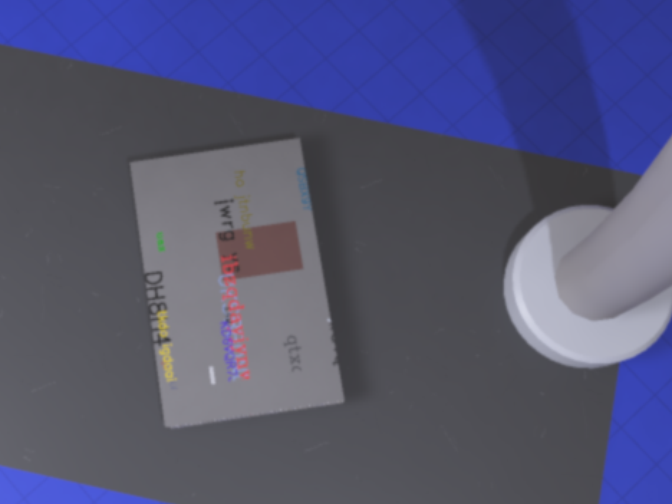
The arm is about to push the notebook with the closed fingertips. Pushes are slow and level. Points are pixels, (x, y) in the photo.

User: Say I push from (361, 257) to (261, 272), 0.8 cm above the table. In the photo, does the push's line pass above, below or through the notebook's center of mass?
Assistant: Through it

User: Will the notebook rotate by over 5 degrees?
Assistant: No
